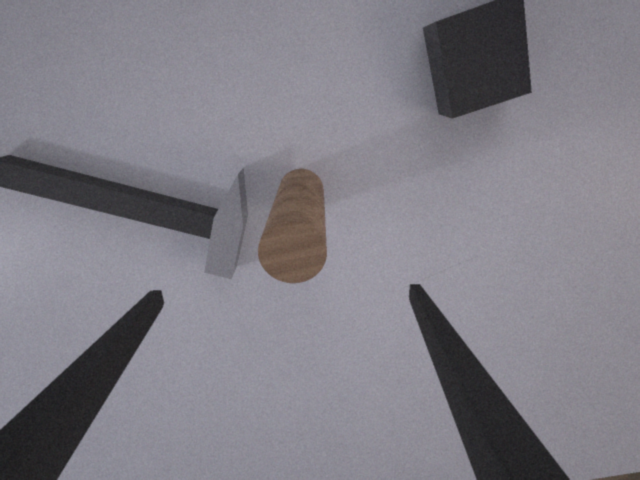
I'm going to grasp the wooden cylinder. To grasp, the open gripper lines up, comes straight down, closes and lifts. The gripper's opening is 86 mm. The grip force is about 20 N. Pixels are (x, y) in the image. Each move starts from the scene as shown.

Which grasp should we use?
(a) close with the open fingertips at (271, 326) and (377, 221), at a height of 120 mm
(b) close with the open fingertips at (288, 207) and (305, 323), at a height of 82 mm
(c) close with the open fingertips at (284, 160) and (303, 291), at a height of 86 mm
(c)

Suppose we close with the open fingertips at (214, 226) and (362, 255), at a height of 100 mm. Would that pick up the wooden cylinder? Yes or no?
Yes

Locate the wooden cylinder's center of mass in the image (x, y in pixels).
(297, 215)

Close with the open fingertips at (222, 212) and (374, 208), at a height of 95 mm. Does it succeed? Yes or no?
No

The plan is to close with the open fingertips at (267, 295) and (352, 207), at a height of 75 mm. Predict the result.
A finger catches its edge, and pushes it aside.

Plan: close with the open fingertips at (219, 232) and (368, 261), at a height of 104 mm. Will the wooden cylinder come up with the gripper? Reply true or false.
true

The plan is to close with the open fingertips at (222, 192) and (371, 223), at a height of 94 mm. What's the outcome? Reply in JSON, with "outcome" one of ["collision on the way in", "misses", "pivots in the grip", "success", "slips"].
{"outcome": "slips"}

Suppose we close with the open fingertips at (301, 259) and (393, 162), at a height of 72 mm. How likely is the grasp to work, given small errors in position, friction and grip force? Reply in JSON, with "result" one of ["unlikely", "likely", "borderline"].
{"result": "unlikely"}
